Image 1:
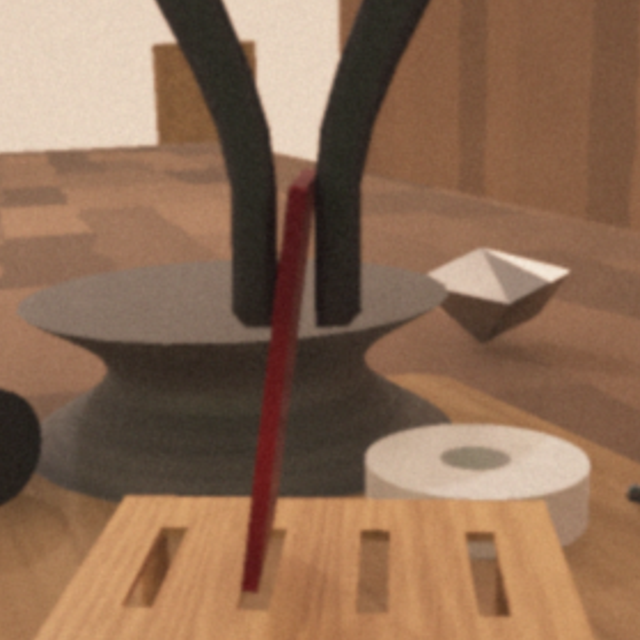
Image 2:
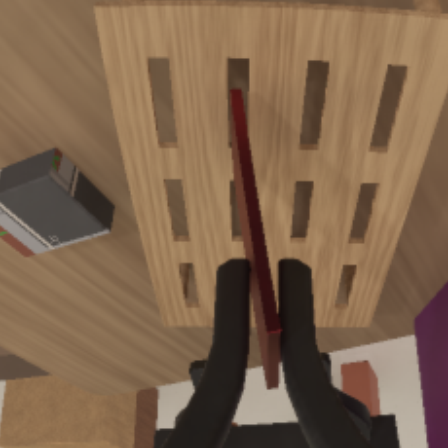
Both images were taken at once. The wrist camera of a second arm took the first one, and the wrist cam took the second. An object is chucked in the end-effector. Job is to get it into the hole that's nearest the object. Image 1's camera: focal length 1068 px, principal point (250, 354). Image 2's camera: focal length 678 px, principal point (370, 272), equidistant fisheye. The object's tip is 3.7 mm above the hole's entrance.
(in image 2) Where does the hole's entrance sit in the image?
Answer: (238, 106)
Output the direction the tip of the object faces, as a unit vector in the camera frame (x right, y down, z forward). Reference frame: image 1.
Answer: [-0.11, 0.96, 0.26]
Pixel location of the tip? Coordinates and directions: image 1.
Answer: (259, 552)
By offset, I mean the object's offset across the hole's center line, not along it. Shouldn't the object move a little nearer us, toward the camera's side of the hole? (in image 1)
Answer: No
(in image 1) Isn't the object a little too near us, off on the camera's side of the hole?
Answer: Yes
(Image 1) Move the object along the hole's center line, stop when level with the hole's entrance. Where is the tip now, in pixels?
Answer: (260, 576)
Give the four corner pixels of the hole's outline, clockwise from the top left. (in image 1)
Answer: (259, 528), (287, 528), (268, 610), (235, 610)
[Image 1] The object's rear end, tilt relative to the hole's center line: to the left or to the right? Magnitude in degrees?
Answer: Right, 8°
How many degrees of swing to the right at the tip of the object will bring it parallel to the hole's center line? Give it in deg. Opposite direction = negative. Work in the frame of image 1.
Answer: 8
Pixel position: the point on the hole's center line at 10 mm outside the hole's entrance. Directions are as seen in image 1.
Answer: (261, 499)
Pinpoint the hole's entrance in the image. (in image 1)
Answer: (263, 565)
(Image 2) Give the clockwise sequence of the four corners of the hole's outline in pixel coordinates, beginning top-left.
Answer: (226, 57), (249, 58), (248, 148), (228, 148)
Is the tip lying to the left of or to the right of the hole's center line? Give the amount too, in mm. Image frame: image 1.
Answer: Left, 0.6 mm
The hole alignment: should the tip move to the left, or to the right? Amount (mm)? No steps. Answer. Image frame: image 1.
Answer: Right, 0.6 mm
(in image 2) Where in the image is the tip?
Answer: (236, 130)
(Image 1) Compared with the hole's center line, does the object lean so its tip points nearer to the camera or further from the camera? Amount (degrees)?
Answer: Further, 1°
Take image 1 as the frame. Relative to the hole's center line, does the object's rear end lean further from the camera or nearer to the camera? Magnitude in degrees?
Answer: Nearer, 1°
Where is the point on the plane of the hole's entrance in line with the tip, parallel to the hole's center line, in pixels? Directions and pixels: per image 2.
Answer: (237, 117)
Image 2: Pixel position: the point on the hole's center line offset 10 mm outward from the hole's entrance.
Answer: (235, 142)
